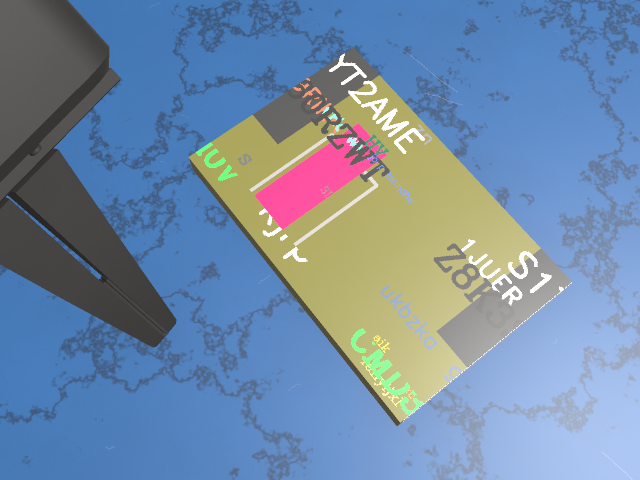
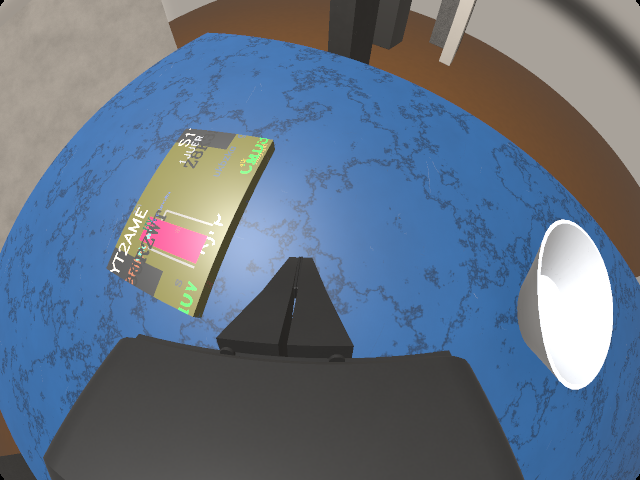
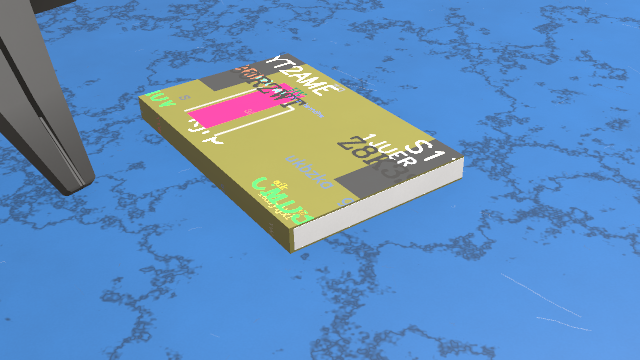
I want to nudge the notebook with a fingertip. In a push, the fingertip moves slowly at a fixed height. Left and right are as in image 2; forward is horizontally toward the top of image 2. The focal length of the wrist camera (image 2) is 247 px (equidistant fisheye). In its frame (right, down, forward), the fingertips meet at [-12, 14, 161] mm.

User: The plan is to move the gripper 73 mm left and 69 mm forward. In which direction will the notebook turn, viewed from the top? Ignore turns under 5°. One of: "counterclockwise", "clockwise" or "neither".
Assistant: counterclockwise

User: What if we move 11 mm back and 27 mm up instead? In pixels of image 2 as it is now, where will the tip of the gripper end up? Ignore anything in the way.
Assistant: [298, 266]

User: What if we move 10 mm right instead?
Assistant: [315, 261]

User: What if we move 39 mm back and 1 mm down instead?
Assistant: [299, 321]
